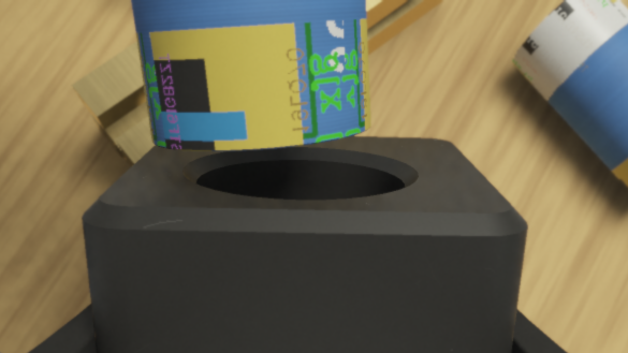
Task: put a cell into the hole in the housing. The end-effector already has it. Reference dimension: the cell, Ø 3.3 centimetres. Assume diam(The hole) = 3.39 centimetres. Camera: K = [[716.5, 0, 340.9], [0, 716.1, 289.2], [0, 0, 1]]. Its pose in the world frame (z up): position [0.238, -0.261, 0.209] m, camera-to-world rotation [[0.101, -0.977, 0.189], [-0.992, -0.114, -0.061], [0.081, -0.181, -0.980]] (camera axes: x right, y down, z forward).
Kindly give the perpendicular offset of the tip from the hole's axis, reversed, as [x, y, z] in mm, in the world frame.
[3.2, -5.7, -4.0]
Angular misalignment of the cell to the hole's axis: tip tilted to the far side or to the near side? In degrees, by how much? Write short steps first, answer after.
Tip at (263, 133)
10 mm back along its center line: (256, 64)
If it were straight, that would be at (262, 64)
The difference has a component of 0.2 px to the far side
At about 0.63 px/mm, that's 0.2 / 0.63 = 0.3 mm
Its back end leans asin(0.3 / 10) = 2° that way, so its tip points to the near side
Final answer: 2 degrees to the near side
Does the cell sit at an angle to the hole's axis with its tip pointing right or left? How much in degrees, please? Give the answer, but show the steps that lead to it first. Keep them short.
Tip at (263, 133)
10 mm back along its center line: (256, 64)
If it were straight, that would be at (262, 64)
The difference has a component of 5.9 px left
At about 6.84 px/mm, that's 5.9 / 6.84 = 0.9 mm
Its back end leans asin(0.9 / 10) = 5° that way, so its tip points right
Final answer: 5 degrees right
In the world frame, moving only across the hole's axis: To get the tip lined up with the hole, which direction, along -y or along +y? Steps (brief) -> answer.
Move right ≈ 6.0 mm, along [0.12, -0.99, 0.00]
Move to the far side ≈ 4.8 mm, along [0.54, 0.06, -0.84]
y: 6.0 × -0.99 + 4.8 × 0.06 = -5.7 mm
Final answer: -y
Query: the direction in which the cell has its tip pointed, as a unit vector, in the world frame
[-0.84, -0.19, -0.51]
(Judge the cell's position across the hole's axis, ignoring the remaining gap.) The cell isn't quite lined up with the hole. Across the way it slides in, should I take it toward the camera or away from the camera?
away
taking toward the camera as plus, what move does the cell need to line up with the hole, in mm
-4.8 mm
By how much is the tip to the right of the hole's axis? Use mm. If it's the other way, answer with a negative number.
-6.0
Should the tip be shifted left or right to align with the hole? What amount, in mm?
6.0 mm right
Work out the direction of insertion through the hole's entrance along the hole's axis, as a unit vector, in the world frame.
[-0.84, -0.10, -0.54]
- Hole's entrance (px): (301, 169)
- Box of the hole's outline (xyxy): [195, 149, 405, 196]
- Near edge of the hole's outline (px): (304, 196)
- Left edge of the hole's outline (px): (196, 168)
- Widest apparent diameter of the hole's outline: 210 px
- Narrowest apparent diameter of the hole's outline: 47 px
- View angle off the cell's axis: 82 degrees
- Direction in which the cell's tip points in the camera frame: [0.06, 0.93, 0.35]
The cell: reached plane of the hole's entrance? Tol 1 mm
No
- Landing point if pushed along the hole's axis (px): (263, 175)
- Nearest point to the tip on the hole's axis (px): (302, 128)
